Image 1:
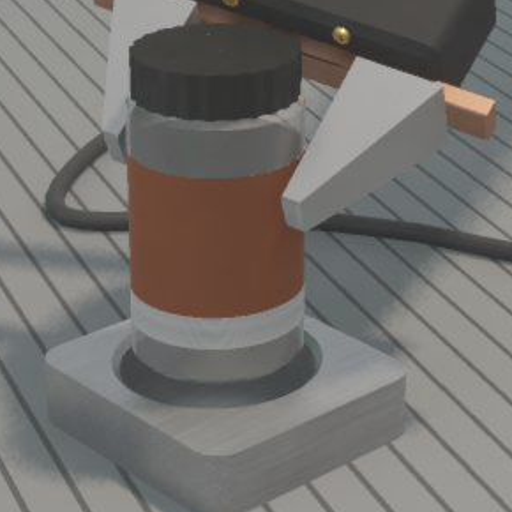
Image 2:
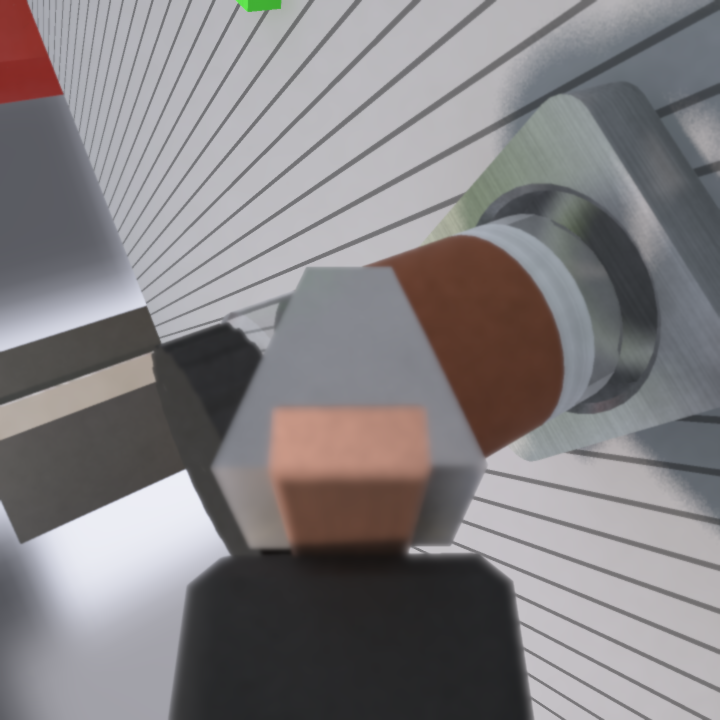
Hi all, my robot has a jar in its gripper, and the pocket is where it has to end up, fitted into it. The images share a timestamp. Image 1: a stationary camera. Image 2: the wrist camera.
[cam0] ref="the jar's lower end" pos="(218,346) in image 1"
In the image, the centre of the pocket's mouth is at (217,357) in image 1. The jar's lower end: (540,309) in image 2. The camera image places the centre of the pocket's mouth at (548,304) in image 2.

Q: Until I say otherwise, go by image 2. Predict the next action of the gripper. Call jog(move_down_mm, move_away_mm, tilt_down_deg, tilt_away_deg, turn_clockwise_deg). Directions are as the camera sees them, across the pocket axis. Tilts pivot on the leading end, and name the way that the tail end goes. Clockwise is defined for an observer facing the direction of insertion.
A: jog(-0.3, 0.1, 0, 0, 0)
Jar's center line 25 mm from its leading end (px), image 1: (217,263)
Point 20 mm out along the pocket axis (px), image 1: (217,291)
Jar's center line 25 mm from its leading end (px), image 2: (462,345)
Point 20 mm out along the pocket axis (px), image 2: (487,331)
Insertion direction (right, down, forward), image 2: [0.82, -0.35, 0.45]
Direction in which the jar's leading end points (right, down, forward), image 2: [0.82, -0.35, 0.45]
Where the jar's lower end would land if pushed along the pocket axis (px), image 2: (549,305)
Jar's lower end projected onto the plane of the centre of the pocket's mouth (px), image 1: (218,356)
